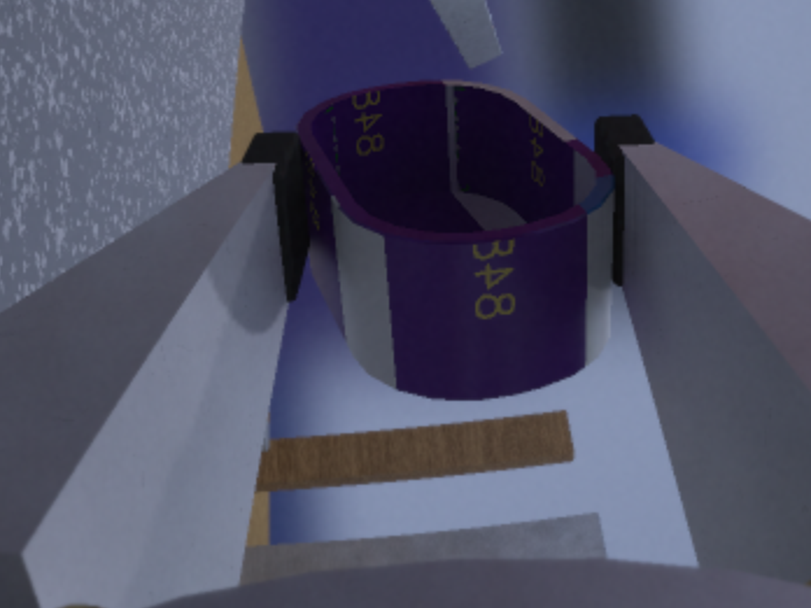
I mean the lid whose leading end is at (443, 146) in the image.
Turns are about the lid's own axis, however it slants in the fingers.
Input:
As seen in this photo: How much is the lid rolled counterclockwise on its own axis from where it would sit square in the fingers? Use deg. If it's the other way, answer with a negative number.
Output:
19
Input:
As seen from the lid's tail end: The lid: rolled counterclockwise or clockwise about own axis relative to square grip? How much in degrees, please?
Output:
19 degrees clockwise
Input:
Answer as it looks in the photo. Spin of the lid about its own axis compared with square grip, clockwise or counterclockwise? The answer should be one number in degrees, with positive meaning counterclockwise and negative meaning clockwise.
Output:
19
